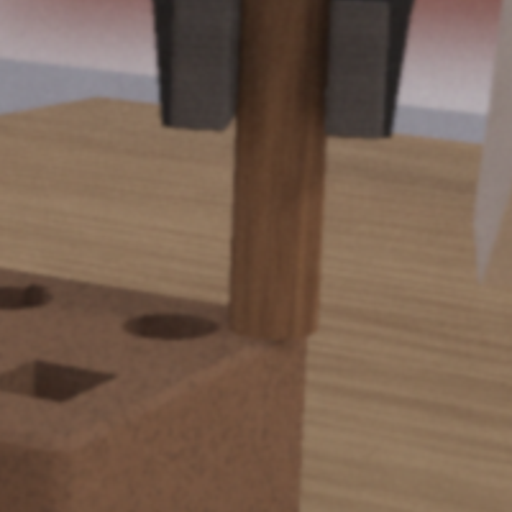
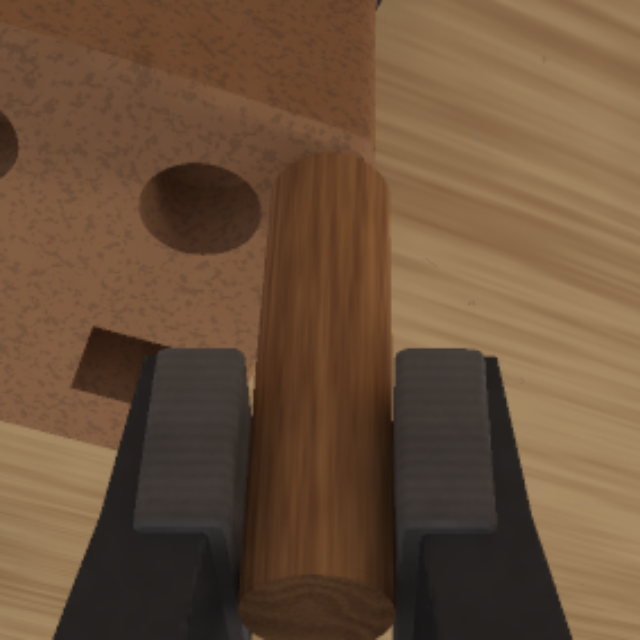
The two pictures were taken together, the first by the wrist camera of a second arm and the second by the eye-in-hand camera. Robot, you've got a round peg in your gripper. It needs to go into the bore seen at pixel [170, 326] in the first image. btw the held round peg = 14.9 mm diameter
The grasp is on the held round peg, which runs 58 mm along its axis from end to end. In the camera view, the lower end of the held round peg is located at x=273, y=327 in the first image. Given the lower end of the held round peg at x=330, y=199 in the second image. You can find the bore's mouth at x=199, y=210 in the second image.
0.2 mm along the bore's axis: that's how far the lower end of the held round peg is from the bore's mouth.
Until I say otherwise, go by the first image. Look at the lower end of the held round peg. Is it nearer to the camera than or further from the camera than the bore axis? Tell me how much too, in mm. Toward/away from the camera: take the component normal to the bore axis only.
Further, 1 mm
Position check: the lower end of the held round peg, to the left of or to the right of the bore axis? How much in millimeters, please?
Right, 17 mm
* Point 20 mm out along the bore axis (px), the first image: x=174, y=206
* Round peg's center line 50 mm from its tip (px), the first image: x=286, y=23
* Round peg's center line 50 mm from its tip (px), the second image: x=318, y=541
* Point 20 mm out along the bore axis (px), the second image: x=182, y=326
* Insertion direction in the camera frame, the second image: [-0.02, -0.80, 0.60]
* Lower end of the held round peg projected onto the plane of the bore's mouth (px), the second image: x=330, y=198
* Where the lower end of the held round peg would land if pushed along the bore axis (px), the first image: x=273, y=328
